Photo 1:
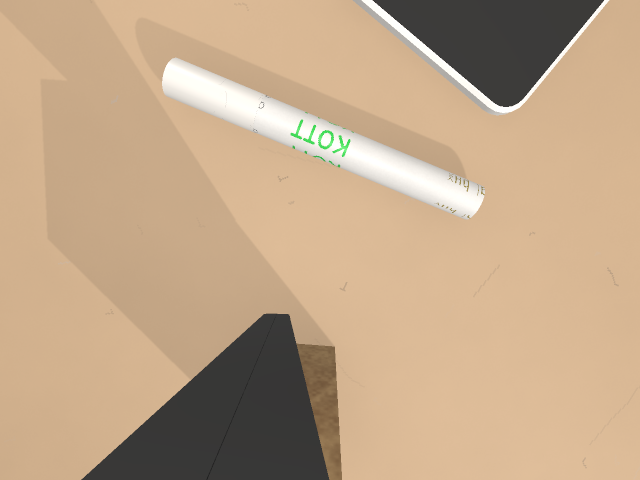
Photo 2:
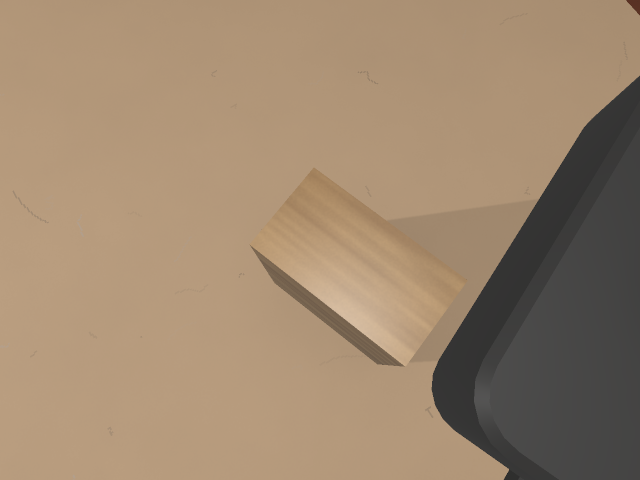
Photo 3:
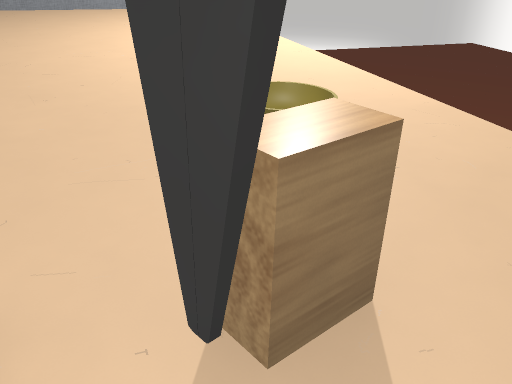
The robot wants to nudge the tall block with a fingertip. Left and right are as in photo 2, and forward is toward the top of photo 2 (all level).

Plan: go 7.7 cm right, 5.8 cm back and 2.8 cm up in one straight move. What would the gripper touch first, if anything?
Nothing
